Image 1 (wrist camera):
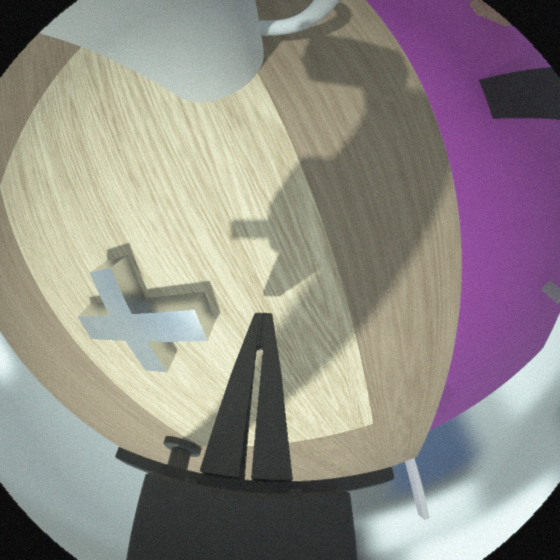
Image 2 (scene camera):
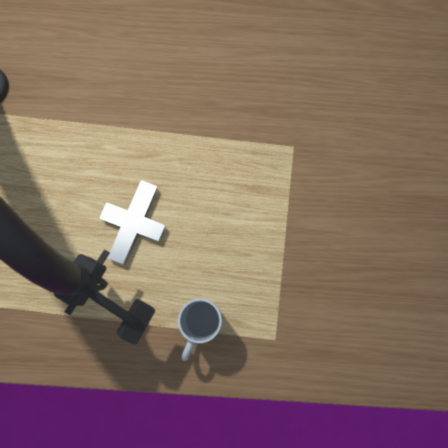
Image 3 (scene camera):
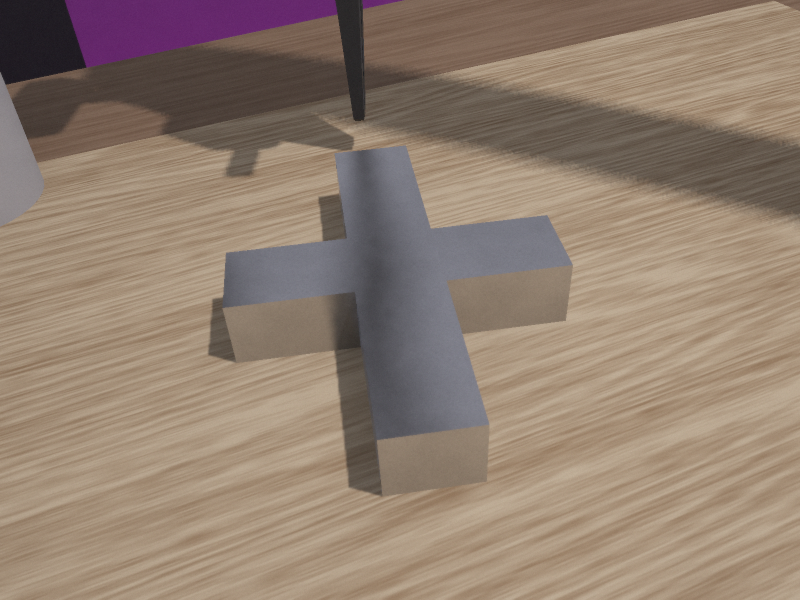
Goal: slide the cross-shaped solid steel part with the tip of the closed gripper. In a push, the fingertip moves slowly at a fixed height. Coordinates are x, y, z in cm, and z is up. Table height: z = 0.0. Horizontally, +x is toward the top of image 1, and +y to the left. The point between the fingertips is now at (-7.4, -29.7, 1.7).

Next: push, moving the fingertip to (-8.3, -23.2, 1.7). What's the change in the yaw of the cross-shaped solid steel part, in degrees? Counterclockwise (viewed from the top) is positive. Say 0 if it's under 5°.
0

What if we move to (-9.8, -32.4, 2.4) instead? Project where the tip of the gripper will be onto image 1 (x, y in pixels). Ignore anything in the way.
(300, 345)

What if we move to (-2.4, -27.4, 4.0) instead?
(212, 261)

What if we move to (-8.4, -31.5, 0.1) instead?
(287, 312)

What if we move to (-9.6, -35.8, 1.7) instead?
(342, 336)

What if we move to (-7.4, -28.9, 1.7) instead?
(252, 314)

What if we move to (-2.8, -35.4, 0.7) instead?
(348, 247)
